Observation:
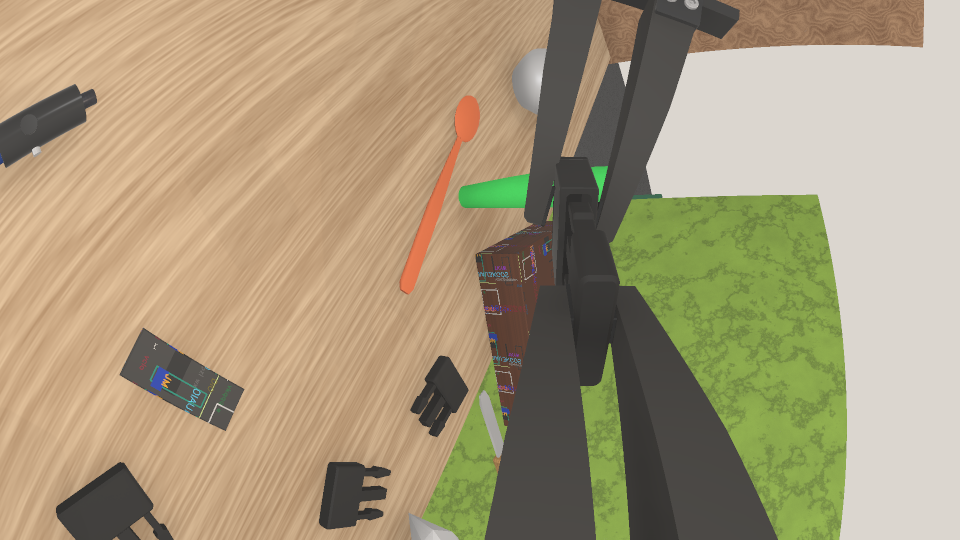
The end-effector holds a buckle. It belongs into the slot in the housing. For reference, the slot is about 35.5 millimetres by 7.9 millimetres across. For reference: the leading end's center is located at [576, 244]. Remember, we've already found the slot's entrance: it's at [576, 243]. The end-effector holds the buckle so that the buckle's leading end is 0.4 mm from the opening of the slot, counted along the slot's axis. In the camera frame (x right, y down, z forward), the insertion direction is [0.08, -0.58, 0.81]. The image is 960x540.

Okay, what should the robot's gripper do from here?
It's lined up and straight, so slide it straight in.
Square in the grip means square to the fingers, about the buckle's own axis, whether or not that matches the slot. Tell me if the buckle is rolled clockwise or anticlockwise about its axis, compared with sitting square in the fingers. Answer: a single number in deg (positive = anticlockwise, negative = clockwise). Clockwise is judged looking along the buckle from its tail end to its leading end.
0
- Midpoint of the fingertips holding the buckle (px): [585, 295]
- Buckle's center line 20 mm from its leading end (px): [582, 281]
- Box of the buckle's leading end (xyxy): [564, 201, 589, 281]
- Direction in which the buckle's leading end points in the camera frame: [0.08, -0.58, 0.81]
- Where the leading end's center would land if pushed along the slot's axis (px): [576, 243]
